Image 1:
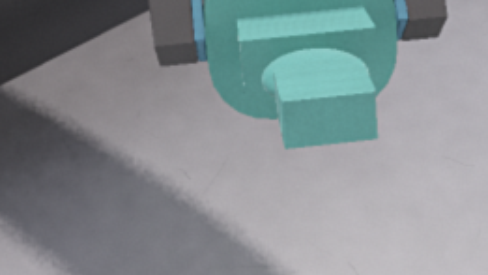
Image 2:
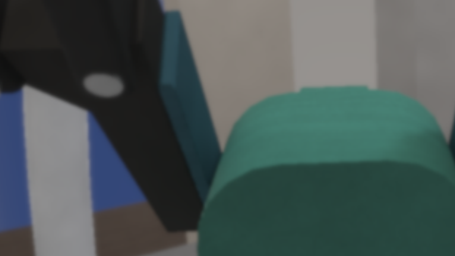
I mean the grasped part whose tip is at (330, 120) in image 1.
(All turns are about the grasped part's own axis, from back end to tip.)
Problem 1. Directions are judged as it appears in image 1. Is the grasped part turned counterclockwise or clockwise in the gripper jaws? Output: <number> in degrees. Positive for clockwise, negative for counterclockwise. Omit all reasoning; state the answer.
0
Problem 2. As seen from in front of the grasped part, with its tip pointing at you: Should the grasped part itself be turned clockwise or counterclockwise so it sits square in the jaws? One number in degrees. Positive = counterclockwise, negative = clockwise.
0
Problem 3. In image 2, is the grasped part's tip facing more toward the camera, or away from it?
away
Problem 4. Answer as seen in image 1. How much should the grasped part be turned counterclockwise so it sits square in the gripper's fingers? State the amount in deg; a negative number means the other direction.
0
